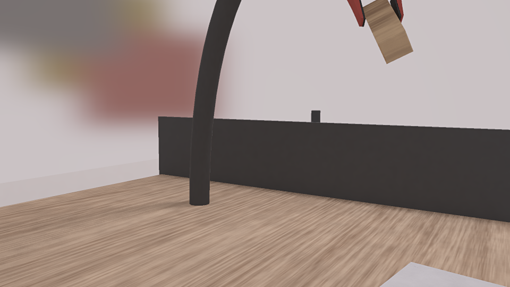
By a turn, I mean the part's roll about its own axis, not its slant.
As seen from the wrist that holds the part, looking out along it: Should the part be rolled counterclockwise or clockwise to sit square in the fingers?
Counterclockwise
